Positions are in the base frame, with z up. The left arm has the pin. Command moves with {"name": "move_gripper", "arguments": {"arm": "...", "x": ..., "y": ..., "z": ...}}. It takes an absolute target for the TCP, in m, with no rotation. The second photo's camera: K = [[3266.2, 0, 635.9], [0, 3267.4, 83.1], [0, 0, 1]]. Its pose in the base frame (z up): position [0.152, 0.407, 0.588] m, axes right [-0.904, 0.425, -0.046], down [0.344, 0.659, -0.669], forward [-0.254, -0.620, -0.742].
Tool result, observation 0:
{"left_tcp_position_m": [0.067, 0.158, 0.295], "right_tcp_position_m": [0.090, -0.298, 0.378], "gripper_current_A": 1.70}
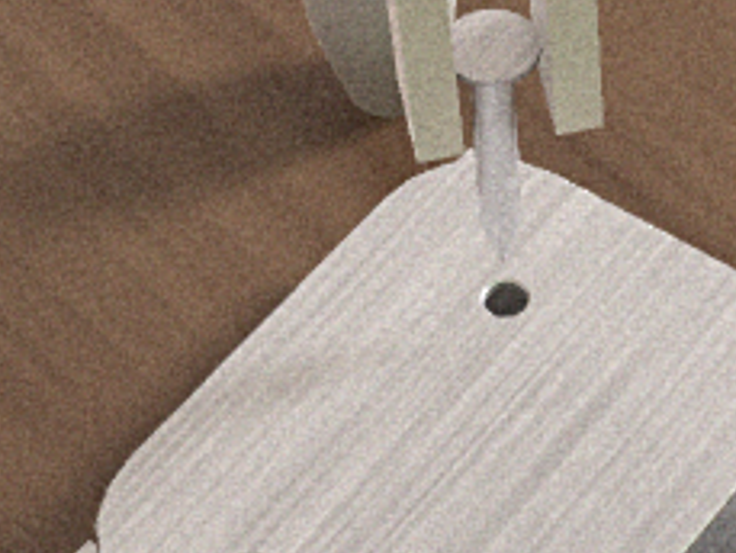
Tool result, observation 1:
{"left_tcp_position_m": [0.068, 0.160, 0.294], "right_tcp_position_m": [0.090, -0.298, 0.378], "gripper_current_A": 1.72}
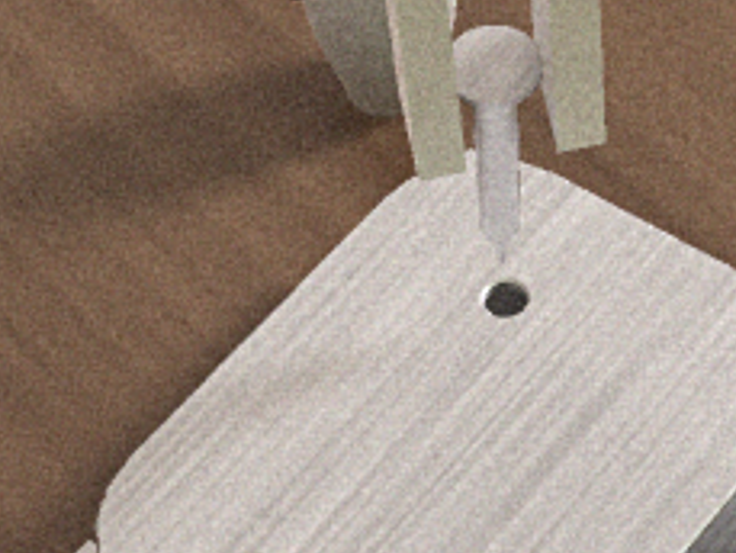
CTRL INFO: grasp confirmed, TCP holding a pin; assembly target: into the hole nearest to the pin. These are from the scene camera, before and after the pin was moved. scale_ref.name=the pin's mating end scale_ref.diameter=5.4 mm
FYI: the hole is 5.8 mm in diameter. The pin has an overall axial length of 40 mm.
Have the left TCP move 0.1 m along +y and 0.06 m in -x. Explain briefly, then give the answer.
Now at [0.068, 0.160, 0.294]
Move by [-0.060, 0.100, 0.000]
x: 0.068 - 0.060 = 0.008
y: 0.160 + 0.100 = 0.260
z: 0.294 + 0.000 = 0.294
So: {"name": "move_gripper", "arguments": {"arm": "left", "x": 0.008, "y": 0.260, "z": 0.294}}
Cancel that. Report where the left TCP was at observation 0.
[0.067, 0.158, 0.295]
